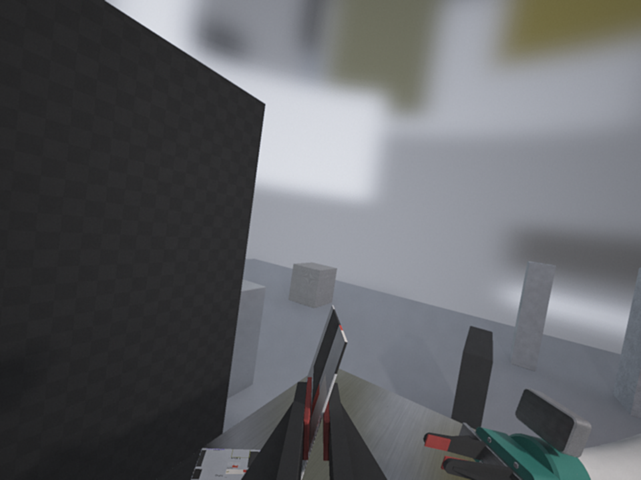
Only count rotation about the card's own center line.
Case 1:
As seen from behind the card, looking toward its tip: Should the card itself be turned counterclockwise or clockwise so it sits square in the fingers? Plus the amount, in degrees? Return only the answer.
Counterclockwise, 18 deg
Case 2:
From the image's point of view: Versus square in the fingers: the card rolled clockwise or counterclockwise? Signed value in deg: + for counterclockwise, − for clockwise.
-18
